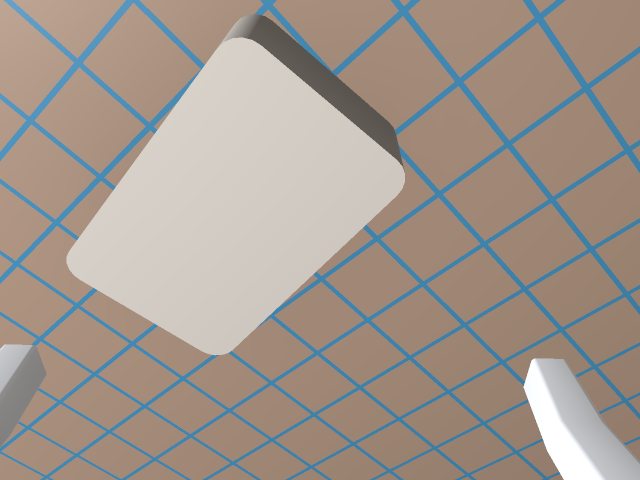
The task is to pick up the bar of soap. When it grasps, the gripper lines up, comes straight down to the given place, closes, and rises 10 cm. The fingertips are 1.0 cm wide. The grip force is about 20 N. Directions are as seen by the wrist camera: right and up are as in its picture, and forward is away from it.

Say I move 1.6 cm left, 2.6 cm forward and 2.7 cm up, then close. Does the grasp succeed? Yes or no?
No

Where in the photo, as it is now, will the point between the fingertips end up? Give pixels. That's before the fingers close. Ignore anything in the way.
[228, 244]

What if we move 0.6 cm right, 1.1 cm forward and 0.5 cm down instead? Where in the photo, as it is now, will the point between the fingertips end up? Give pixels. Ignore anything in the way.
[310, 380]

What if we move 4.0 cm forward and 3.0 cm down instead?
[291, 438]

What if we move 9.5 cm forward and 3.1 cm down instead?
[298, 390]

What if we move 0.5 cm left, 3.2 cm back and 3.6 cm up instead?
[242, 194]

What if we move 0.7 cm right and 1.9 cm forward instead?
[316, 350]

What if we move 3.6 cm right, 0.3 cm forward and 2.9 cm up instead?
[439, 236]
